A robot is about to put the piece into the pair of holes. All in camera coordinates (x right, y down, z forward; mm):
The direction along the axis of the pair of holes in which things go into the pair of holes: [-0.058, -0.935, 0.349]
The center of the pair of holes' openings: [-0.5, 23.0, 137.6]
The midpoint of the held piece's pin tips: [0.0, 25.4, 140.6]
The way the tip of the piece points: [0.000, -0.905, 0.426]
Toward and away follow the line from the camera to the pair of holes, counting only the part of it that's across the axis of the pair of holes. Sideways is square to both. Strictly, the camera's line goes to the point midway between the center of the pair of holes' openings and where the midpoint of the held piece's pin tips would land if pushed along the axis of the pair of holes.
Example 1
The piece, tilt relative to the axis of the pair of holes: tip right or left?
right
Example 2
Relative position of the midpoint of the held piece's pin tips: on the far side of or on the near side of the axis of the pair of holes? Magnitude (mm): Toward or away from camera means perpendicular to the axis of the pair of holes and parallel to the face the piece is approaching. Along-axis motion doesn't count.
far side, 3.7 mm
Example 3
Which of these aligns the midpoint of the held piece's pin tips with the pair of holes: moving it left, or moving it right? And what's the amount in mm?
left, 0.4 mm
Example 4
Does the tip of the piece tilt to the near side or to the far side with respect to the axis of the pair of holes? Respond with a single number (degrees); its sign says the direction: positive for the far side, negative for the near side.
5
